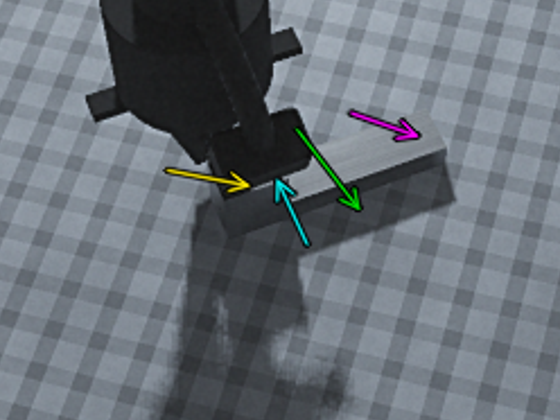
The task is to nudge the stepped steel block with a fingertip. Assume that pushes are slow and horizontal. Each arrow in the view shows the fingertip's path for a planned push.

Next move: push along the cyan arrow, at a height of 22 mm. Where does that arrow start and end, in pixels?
From (307, 244) to (277, 181)

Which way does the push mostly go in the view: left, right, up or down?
up

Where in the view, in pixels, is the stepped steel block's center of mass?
(305, 175)

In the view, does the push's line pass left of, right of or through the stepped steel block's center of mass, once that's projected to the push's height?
Left of it

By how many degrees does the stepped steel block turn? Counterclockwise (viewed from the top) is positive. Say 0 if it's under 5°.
-13
